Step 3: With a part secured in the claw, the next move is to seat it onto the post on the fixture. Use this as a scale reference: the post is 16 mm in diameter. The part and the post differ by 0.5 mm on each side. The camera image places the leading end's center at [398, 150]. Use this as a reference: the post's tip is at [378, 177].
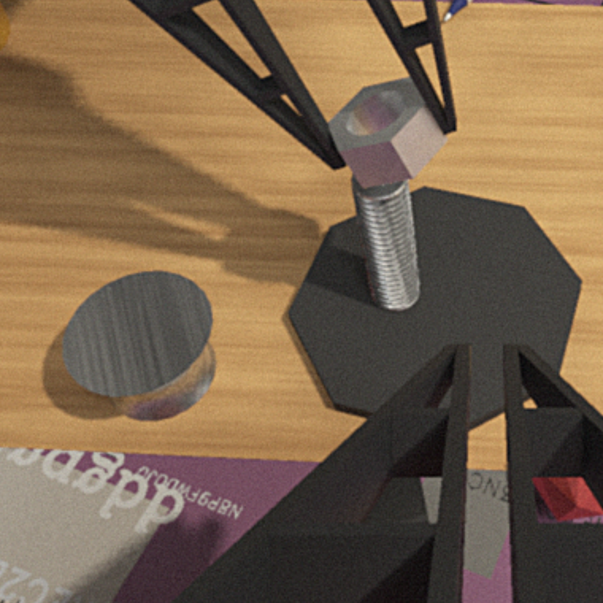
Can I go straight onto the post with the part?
Not yet. Tilt the part's rear end 19° right and 11° towards the camera, pivoting on its leading end. Move the part 6.2 mm left. Then guide it straight on.
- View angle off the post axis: 42°
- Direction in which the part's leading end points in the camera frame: [0.36, 0.68, 0.64]
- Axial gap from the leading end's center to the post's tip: 9.1 mm
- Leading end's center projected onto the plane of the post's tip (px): [401, 173]
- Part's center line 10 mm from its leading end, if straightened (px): [395, 124]
